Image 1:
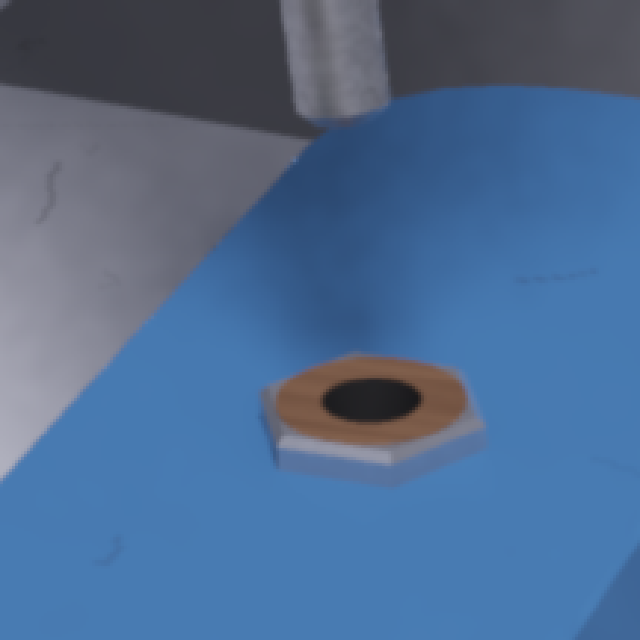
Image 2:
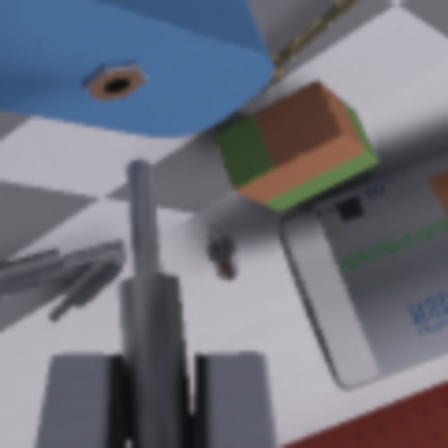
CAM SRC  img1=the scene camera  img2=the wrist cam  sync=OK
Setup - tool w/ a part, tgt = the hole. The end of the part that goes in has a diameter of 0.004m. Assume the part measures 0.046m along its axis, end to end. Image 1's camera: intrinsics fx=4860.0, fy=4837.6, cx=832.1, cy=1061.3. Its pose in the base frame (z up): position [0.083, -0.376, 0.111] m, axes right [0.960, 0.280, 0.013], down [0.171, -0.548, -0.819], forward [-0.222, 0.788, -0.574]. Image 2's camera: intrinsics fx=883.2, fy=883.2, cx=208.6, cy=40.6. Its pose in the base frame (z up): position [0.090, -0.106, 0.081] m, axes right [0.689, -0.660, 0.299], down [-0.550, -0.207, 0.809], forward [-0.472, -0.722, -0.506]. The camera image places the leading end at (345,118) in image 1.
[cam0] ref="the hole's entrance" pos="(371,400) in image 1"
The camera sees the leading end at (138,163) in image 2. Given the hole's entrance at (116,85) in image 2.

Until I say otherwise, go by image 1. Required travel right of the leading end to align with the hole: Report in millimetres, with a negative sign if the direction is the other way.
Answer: +0.5
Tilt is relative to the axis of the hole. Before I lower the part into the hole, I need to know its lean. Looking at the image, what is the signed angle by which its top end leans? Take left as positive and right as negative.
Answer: 5°
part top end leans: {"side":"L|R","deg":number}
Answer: {"side":"L","deg":5}
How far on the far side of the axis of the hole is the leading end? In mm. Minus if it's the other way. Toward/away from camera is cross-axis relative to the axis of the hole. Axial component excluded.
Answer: -0.1
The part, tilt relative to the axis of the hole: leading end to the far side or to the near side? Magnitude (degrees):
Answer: near side, 9°
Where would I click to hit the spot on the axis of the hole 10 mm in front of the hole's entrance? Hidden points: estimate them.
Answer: (361,191)
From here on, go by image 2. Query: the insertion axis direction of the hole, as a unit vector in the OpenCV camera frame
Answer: [-0.30, -0.81, 0.51]
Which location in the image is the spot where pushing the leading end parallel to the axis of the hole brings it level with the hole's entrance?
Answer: (116,87)
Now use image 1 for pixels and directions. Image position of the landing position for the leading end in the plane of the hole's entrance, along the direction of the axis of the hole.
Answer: (359,402)
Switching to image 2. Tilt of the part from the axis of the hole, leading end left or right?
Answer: right
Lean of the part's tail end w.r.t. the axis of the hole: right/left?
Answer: left
